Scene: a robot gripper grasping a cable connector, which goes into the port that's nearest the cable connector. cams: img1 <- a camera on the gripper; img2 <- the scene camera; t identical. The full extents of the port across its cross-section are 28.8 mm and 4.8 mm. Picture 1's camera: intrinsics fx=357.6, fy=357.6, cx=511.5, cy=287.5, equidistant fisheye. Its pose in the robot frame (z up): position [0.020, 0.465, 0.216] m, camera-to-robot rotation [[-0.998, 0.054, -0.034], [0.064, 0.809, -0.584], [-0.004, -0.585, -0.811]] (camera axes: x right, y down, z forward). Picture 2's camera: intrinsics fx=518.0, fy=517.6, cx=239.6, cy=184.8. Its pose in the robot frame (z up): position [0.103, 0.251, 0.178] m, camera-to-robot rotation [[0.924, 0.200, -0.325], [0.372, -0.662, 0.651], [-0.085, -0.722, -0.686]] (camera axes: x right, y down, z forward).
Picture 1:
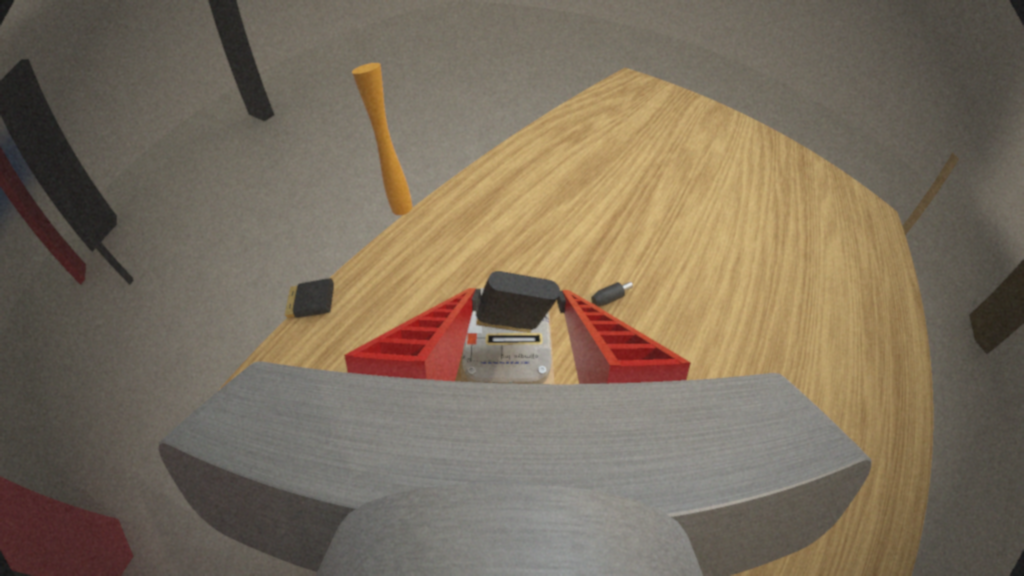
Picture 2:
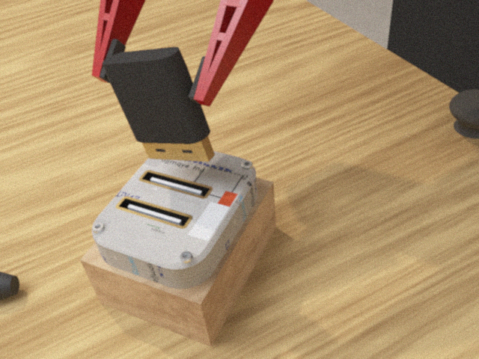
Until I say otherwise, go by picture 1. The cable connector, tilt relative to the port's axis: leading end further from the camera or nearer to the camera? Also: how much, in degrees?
4 deg further
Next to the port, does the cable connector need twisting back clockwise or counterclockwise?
counterclockwise
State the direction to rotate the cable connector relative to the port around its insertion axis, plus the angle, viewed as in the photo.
counterclockwise, 2°
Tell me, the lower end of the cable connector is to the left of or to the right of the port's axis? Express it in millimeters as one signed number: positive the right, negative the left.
-5.4
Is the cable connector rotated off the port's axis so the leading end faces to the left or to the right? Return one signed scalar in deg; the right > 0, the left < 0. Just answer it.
-14
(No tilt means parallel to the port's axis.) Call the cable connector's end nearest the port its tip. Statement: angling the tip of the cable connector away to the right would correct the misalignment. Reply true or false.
true
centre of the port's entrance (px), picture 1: (514, 338)
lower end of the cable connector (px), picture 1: (503, 325)
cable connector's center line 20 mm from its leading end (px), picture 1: (513, 307)
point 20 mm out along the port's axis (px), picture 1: (514, 320)
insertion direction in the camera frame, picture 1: [0.00, 0.58, 0.81]
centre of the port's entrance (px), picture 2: (175, 183)
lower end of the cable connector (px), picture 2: (181, 157)
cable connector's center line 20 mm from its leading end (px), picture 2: (161, 109)
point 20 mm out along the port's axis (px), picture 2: (165, 144)
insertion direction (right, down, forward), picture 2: [0.09, 0.72, 0.69]
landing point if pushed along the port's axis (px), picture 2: (187, 186)
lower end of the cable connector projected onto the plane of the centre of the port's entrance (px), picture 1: (504, 339)
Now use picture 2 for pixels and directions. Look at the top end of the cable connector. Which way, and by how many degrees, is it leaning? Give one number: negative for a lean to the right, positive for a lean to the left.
+9°
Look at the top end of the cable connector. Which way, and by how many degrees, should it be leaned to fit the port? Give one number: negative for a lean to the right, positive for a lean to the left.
-9°
